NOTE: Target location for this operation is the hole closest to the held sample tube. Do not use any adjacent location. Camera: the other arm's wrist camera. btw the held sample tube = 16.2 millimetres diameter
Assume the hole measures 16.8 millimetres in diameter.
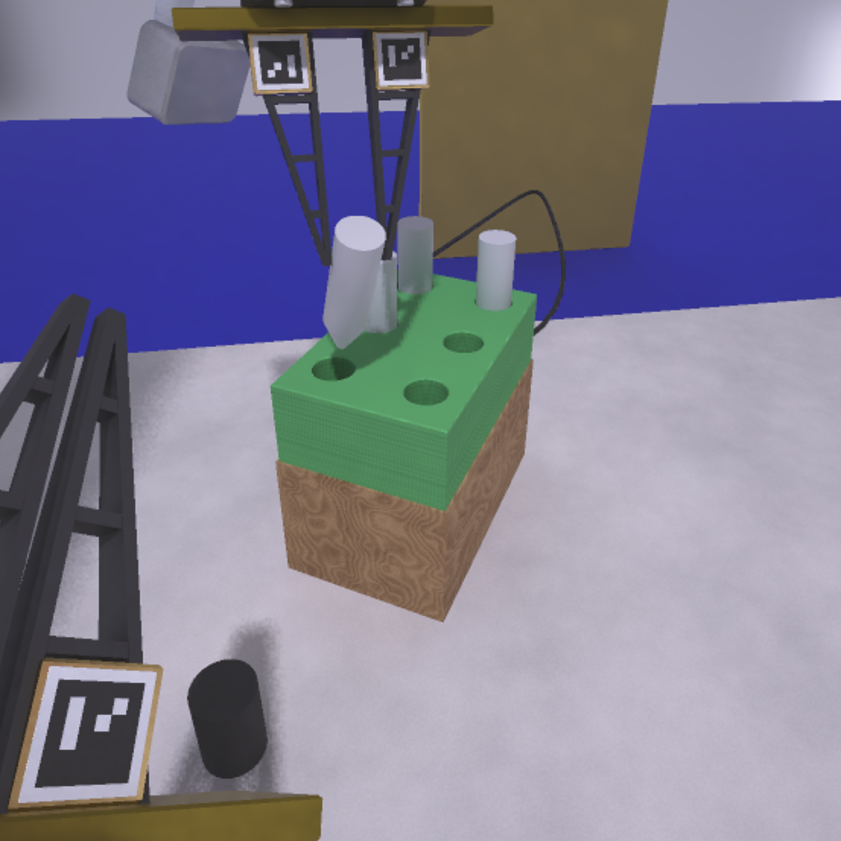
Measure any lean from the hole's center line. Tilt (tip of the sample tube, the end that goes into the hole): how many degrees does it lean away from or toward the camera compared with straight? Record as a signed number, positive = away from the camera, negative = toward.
20.5°
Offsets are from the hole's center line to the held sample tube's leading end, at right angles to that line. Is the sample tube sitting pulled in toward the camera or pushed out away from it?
Pulled in toward the camera, 3.1 mm.
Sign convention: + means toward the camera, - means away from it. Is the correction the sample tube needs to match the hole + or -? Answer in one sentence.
The correction is -.
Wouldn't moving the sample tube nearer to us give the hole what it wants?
No
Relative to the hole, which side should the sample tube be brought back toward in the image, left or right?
Left
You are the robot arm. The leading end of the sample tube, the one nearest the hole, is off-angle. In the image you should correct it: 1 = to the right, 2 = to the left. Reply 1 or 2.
1
